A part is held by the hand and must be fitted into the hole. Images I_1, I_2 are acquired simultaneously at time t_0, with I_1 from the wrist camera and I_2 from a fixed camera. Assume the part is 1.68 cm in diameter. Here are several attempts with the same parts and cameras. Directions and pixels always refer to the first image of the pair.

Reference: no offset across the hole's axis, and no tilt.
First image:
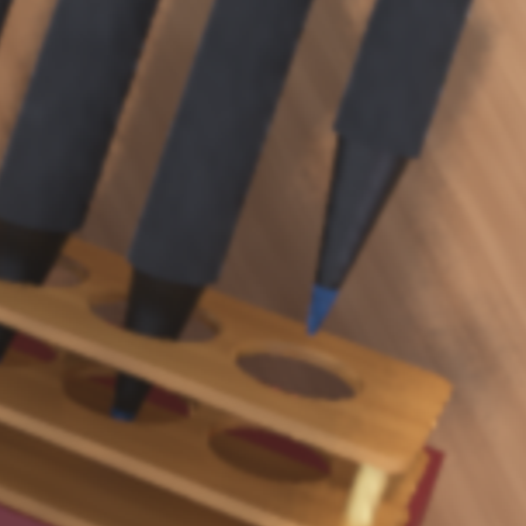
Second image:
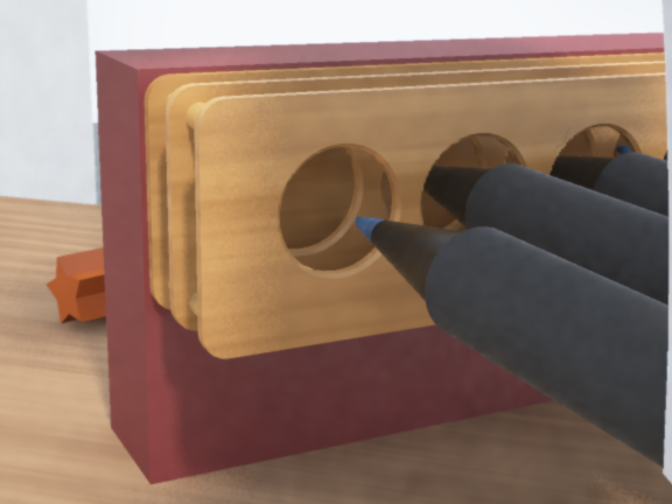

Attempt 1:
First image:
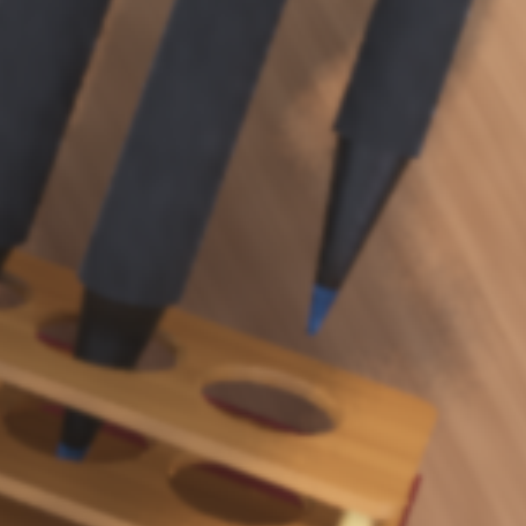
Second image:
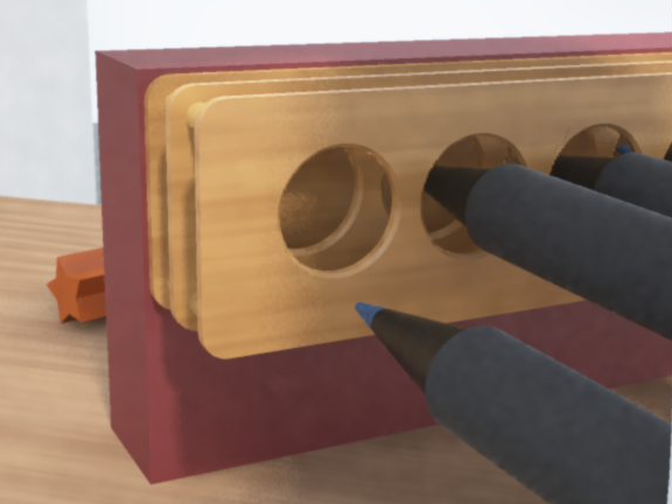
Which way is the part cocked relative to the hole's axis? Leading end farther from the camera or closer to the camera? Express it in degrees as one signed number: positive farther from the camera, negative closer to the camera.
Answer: 0
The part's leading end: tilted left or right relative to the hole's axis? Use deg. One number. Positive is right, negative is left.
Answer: 1
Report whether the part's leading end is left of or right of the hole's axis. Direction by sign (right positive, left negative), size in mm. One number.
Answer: 2.6
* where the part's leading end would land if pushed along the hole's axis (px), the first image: [297, 371]
